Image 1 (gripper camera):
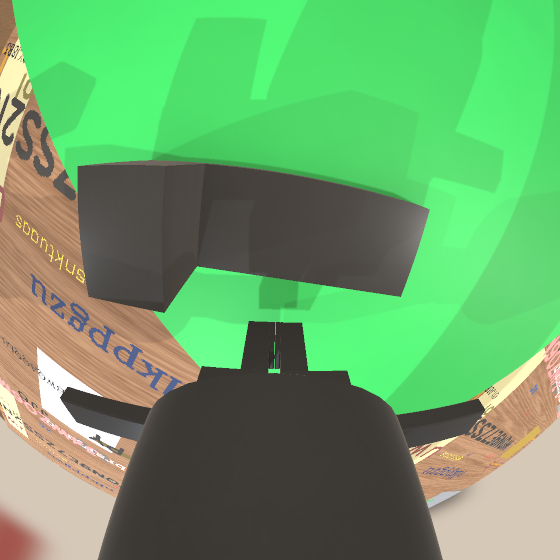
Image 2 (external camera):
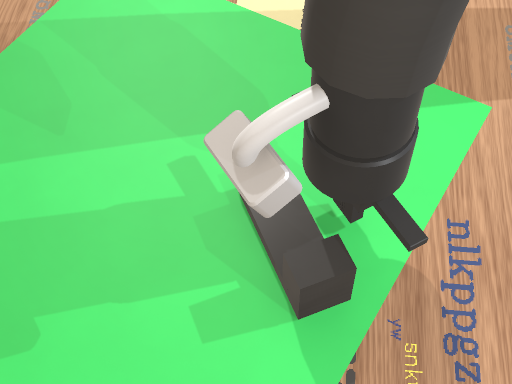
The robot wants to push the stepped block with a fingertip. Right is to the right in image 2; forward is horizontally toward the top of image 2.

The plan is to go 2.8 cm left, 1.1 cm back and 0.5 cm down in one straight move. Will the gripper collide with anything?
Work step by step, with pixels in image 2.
Path of the gripper's tip: [347, 209] to [306, 227]
Height above the table: 0.8 cm to 0.4 cm
After 2.0 cm, a finger hits the stepped block at [306, 207].
Answer: Yes.
